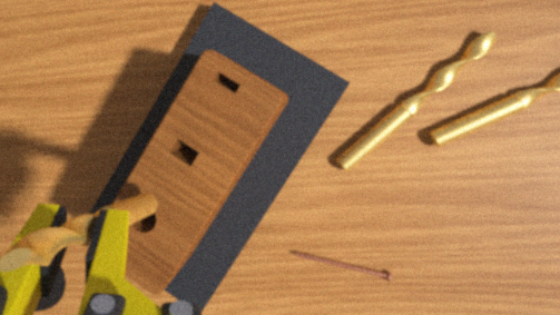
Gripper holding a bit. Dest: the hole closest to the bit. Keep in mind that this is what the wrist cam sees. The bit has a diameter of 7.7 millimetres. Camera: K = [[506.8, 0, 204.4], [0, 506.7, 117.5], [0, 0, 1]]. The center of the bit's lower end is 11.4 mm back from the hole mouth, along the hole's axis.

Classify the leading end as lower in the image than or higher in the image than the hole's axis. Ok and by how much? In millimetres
8.4 mm higher
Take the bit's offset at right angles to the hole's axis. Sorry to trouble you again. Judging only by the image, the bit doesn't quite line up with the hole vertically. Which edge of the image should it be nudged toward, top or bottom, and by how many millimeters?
Bottom, 8.4 mm
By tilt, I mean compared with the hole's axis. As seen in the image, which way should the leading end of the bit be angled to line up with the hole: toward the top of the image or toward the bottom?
top
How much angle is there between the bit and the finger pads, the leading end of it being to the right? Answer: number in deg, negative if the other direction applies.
14
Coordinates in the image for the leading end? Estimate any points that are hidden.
(147, 203)
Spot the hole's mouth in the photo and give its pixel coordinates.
(143, 219)
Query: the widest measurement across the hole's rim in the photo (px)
27
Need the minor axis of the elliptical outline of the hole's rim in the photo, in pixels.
25
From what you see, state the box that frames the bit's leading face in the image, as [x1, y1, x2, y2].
[139, 195, 156, 212]
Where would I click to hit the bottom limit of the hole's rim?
(143, 232)
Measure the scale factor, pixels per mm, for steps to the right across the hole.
2.6
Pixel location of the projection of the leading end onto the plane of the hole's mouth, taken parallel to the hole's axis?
(157, 197)
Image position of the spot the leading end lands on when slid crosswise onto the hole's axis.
(133, 226)
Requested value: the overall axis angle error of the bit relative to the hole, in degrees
4
